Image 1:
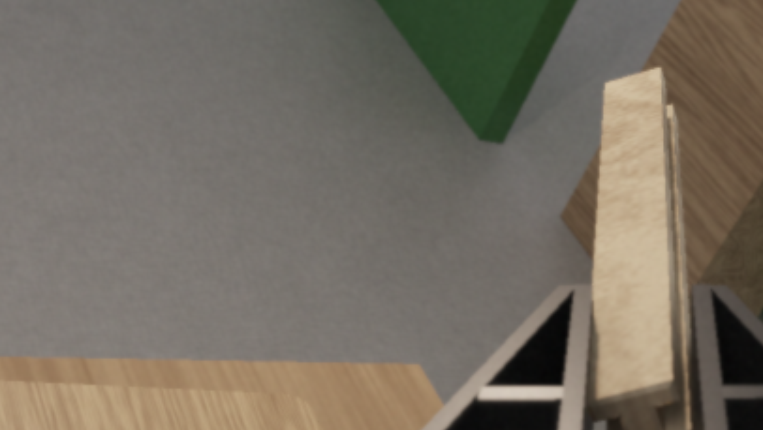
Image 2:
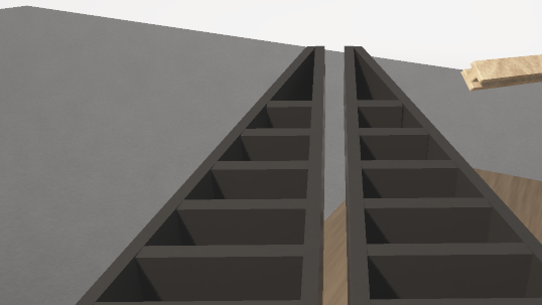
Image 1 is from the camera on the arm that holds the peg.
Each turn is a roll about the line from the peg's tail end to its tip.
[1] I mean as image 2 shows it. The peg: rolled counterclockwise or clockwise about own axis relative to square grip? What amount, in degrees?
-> clockwise, 17.0 degrees
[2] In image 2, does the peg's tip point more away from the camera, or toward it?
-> toward
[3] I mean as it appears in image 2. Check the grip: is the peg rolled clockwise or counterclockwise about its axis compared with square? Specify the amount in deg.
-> clockwise, 17.0 degrees
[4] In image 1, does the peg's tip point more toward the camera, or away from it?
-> away
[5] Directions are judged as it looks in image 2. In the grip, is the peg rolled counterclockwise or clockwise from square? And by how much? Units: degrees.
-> clockwise, 17.0 degrees
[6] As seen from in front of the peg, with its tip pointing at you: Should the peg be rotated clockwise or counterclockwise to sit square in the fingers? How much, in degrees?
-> counterclockwise, 17.0 degrees
